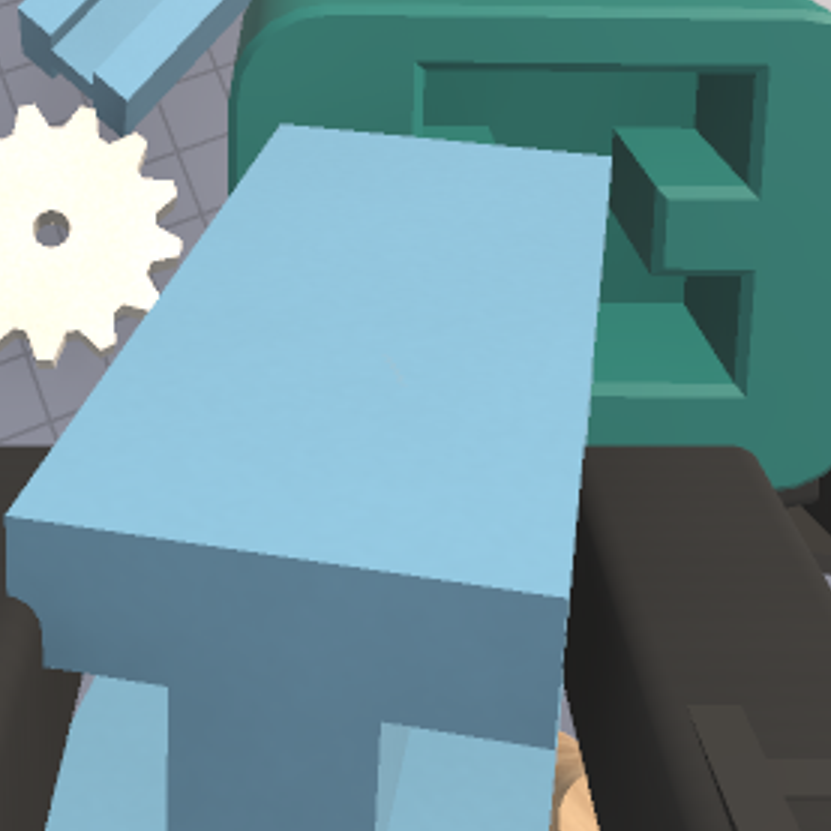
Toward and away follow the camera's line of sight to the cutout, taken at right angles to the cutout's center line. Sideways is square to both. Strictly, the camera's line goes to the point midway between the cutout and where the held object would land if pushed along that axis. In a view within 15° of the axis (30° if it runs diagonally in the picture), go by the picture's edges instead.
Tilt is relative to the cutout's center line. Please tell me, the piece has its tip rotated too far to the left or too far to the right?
Too far to the right.

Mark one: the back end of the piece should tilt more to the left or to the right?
right

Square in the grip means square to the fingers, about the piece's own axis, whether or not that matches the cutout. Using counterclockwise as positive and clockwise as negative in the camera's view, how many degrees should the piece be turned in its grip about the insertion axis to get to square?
+2°

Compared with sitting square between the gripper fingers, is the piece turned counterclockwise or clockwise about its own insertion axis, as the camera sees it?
Clockwise

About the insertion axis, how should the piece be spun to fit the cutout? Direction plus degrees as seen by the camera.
CCW 2°

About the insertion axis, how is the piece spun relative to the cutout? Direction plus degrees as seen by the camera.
CW 2°

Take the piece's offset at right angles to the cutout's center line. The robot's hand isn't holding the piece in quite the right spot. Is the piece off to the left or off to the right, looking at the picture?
It's off to the left.

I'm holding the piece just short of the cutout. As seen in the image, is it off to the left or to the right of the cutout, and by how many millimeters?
To the left, 11.5 mm

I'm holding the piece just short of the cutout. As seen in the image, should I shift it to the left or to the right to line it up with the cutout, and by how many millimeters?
To the right, 11.5 mm
